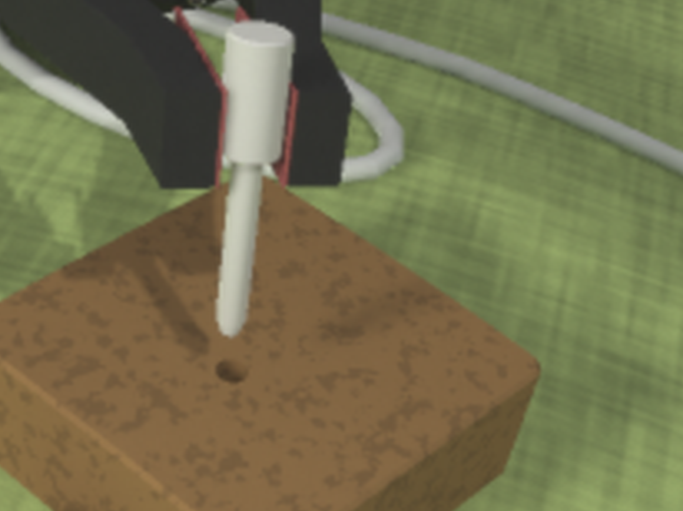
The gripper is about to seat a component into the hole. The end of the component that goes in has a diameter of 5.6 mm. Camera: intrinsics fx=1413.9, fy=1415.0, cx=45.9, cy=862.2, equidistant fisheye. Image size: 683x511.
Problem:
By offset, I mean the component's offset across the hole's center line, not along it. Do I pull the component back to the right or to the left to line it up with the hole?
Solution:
right
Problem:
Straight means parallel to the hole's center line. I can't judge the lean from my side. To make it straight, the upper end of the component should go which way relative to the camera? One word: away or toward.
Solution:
toward
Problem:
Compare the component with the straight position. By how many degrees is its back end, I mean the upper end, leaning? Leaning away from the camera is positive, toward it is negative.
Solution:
+8°
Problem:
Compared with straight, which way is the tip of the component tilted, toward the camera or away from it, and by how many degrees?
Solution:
Toward the camera, 8°
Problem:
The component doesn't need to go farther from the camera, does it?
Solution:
Yes, it does.
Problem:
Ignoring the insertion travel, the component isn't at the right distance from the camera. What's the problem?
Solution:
It's too close to the camera.
